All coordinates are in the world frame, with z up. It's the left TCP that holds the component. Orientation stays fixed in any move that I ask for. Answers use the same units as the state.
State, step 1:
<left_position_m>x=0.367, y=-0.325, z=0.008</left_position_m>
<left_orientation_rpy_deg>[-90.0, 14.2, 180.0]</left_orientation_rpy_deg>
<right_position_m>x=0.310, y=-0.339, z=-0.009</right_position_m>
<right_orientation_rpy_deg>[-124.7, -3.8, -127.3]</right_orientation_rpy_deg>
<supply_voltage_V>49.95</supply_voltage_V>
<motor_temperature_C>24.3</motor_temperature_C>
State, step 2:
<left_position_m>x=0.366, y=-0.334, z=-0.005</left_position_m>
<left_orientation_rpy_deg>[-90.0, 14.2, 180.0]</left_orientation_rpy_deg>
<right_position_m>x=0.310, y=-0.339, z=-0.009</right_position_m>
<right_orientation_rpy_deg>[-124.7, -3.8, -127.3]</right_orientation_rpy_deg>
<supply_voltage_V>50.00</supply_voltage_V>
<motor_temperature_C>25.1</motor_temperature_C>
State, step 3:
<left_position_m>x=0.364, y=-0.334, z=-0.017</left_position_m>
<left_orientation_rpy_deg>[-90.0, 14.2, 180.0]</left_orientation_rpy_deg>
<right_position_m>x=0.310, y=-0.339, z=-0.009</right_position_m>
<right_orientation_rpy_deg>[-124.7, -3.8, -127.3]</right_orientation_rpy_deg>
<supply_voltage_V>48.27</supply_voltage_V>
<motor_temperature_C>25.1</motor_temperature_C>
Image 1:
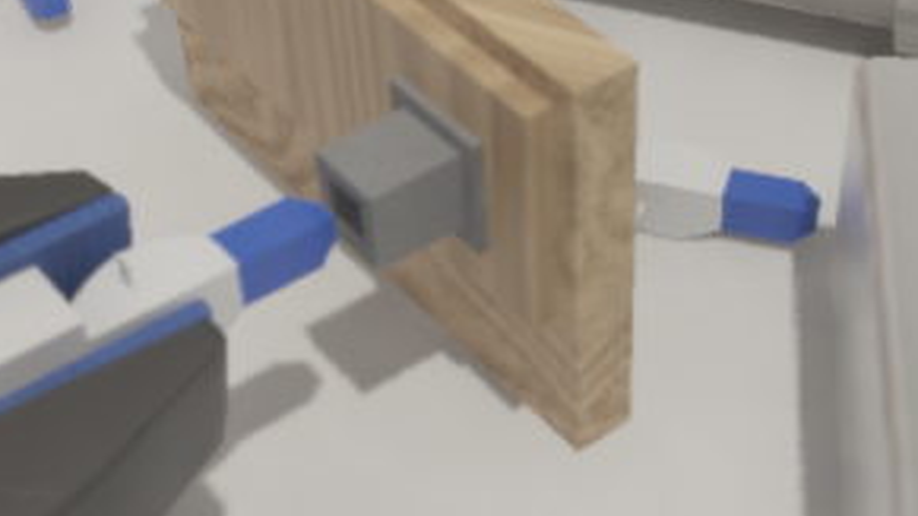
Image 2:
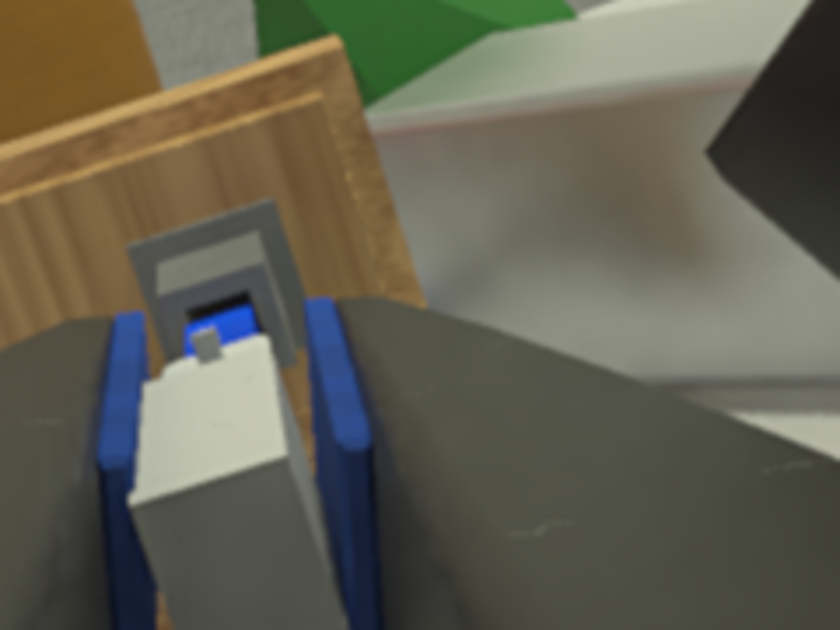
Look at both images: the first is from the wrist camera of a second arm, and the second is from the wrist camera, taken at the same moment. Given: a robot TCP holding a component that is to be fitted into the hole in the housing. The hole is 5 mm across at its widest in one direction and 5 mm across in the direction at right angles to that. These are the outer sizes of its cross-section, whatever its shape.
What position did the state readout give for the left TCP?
x=0.364, y=-0.334, z=-0.017
